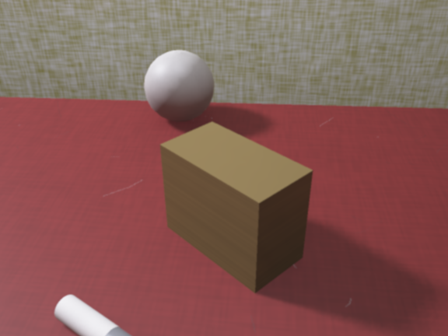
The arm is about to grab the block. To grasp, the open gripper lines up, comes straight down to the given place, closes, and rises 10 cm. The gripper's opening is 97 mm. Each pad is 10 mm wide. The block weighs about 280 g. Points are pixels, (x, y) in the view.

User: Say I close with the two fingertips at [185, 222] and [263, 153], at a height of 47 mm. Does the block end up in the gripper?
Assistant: Yes
